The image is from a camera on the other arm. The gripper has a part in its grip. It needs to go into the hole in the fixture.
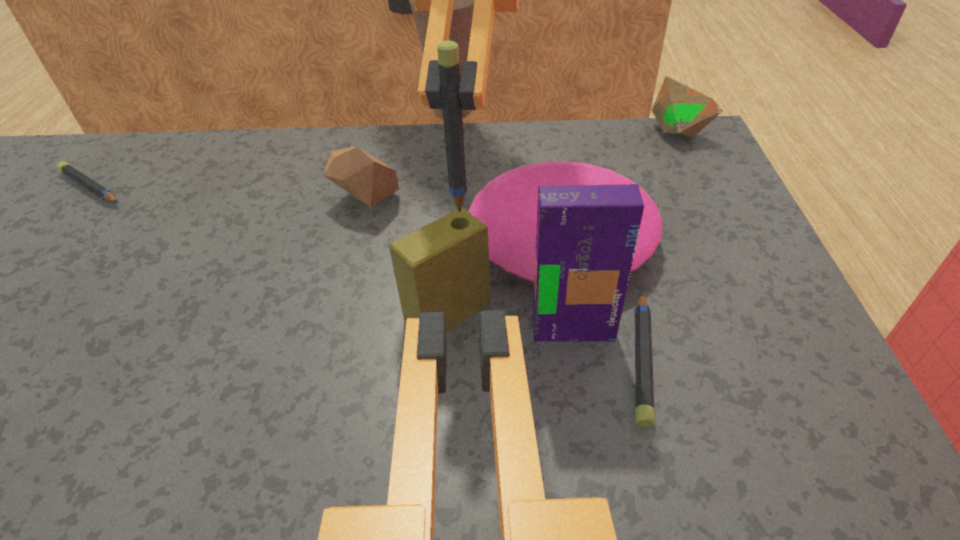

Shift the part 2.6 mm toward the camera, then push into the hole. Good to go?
Not yet. Swing the part's tail end 2° toward the camera, pivoting on its lower end. Then make that move, and slide it straight in.
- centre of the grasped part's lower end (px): (459, 212)
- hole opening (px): (459, 223)
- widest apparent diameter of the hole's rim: 19 px
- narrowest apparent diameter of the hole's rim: 12 px
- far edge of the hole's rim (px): (459, 217)
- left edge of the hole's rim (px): (450, 224)
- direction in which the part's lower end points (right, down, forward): [0.04, 0.74, 0.67]
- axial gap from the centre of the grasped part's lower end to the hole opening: 5.5 mm
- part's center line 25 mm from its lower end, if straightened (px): (456, 172)
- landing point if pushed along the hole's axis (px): (460, 220)
